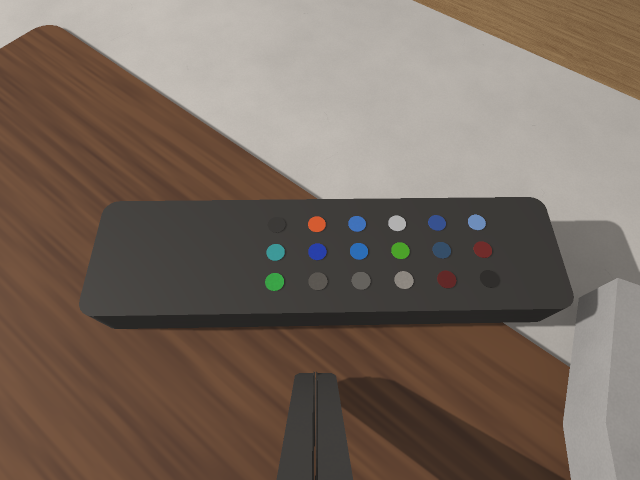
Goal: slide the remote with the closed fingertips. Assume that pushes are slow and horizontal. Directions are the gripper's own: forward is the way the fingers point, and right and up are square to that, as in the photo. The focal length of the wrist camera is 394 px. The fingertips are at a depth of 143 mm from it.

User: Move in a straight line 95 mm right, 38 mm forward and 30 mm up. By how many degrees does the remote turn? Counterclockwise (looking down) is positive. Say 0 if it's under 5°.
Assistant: 12

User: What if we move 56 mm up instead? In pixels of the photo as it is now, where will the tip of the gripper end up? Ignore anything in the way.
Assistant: (316, 239)

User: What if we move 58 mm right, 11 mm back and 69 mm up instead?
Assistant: (536, 215)
